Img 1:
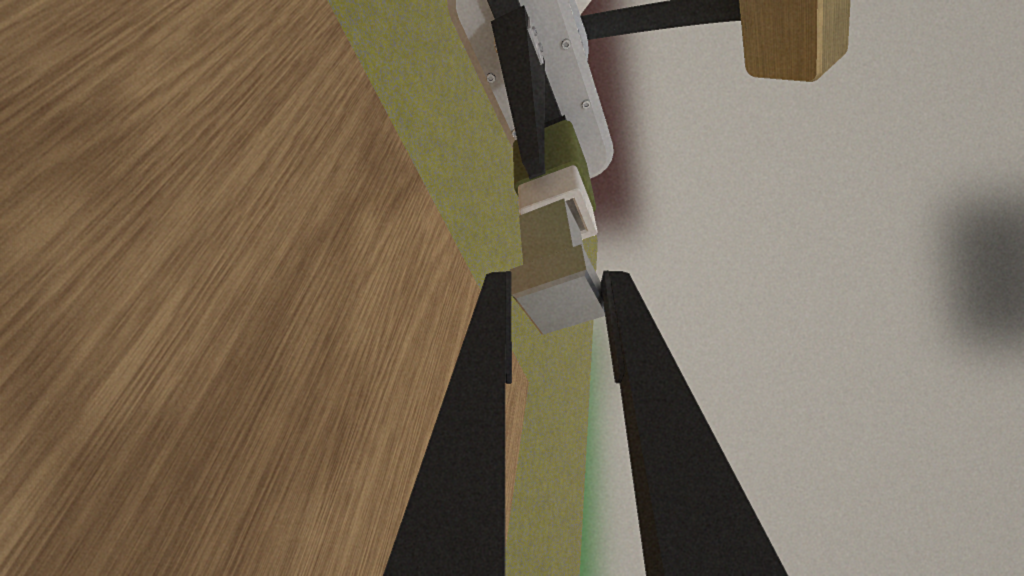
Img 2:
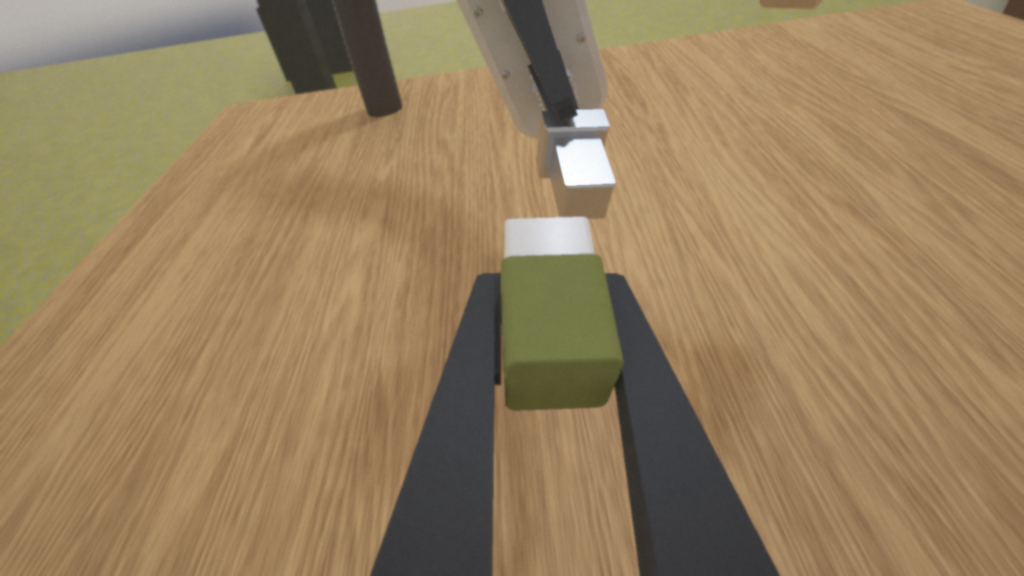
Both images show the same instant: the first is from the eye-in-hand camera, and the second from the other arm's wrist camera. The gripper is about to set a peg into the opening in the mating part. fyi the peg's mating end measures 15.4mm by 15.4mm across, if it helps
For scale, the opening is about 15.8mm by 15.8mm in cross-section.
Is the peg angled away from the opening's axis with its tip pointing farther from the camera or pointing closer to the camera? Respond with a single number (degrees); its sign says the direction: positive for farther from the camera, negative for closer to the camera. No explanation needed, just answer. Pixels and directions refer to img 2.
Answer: 1
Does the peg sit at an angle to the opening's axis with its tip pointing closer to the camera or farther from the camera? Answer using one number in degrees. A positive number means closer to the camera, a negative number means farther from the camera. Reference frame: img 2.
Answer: -1
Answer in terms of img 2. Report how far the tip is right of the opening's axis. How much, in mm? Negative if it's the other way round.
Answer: 15
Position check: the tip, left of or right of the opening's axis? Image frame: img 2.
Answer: Right
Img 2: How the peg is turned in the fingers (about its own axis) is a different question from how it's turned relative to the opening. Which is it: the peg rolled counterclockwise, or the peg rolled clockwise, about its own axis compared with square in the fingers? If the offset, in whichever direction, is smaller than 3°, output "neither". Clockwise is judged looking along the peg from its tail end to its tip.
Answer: Counterclockwise
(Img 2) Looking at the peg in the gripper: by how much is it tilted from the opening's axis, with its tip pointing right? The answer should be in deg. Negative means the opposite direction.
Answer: 3
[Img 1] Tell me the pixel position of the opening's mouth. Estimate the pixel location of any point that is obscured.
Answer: (559, 222)
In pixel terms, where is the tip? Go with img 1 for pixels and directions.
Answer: (550, 221)
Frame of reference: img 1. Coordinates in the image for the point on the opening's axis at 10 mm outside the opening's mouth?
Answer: (561, 240)
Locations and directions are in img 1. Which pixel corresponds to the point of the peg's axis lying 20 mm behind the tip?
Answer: (556, 266)
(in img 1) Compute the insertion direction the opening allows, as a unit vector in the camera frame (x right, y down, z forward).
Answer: [-0.01, -0.73, 0.68]
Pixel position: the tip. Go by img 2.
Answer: (587, 203)
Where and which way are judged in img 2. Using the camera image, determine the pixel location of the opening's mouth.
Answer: (543, 245)
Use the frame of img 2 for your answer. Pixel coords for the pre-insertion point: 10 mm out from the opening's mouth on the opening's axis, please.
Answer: (541, 221)
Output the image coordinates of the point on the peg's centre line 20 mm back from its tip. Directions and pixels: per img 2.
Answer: (575, 163)
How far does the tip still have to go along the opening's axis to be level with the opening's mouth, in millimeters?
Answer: 17 mm
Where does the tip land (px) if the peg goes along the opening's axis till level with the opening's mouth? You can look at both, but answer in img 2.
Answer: (594, 242)
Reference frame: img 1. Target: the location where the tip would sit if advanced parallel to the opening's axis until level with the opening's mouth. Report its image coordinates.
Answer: (546, 191)
